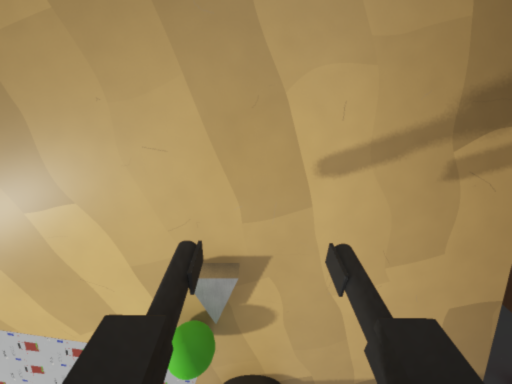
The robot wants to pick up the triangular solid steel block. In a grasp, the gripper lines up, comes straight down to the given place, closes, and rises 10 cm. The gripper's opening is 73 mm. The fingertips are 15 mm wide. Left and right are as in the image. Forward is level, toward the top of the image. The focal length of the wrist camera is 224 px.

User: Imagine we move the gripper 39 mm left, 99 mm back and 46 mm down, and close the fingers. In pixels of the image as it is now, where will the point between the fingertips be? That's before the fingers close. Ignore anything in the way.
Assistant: (220, 298)

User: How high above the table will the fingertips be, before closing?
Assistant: 6 mm

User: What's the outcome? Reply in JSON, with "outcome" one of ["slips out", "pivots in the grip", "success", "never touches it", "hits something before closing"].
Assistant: {"outcome": "success"}

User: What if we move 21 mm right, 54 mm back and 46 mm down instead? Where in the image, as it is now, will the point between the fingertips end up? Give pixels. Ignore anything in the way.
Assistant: (285, 262)

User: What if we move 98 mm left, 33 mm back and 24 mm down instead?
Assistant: (132, 264)

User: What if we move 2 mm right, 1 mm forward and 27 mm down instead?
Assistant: (266, 223)

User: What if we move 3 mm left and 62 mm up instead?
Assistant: (265, 374)

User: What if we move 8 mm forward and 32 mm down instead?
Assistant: (263, 211)

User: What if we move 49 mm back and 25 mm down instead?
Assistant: (262, 278)
